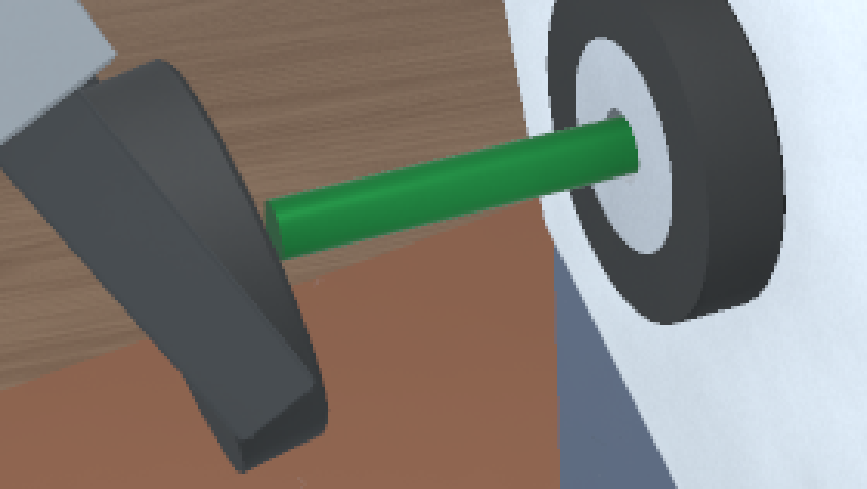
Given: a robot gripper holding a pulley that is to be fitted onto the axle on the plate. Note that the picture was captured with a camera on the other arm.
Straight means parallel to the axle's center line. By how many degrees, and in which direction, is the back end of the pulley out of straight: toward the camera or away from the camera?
3.1°, away from the camera
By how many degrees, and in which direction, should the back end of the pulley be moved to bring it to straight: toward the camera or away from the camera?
3.1°, toward the camera
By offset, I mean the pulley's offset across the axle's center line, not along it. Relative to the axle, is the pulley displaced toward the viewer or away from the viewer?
Toward the viewer
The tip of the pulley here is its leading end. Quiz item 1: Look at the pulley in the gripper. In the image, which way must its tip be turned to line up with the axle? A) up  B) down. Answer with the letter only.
B
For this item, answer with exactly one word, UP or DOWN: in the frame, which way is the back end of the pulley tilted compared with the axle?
DOWN
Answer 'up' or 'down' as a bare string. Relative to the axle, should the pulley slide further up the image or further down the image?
up
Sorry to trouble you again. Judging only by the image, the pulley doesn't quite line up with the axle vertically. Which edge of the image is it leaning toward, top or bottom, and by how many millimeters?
Bottom, 0.7 mm
